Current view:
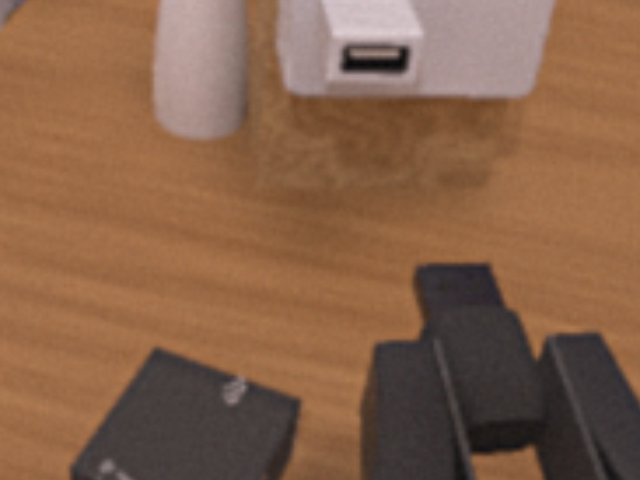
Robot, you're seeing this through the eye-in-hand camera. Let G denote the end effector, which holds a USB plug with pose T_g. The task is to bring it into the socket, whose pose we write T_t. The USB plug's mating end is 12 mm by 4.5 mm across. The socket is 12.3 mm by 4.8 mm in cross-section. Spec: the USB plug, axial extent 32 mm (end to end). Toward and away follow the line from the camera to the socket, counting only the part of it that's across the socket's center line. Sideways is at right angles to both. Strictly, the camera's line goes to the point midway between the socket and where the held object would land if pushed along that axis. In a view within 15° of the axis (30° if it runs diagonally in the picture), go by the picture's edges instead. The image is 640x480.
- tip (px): (450, 272)
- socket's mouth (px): (375, 59)
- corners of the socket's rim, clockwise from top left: (347, 48), (406, 49), (403, 69), (344, 69)
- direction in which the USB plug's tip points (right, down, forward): [0.00, -0.58, 0.81]
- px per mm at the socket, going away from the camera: 4.2
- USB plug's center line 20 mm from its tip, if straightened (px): (481, 370)
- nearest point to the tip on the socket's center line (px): (450, 272)
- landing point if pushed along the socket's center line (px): (376, 59)
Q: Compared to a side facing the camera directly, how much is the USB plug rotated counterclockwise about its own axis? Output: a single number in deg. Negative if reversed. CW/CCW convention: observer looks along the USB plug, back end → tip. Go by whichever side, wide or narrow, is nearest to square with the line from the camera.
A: -25
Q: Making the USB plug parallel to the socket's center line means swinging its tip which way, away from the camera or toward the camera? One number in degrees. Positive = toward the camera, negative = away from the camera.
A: 0
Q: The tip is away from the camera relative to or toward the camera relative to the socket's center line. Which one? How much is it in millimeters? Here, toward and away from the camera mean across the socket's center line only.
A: 0.0 mm
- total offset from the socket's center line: 0.1 mm
